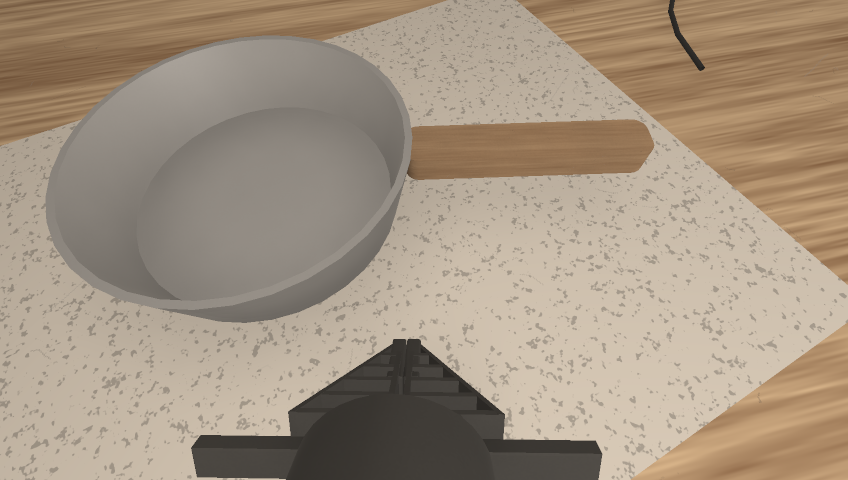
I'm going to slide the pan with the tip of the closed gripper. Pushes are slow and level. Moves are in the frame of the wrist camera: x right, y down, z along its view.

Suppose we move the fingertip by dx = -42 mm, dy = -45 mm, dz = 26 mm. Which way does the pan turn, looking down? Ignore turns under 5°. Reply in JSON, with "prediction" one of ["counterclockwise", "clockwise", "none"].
{"prediction": "none"}

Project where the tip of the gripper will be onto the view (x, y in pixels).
(324, 248)

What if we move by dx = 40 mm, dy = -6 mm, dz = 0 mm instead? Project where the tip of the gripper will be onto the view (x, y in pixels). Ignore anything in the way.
(499, 338)

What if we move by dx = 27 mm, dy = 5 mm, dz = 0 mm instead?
(469, 365)

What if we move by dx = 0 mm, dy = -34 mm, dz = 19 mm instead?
(408, 272)
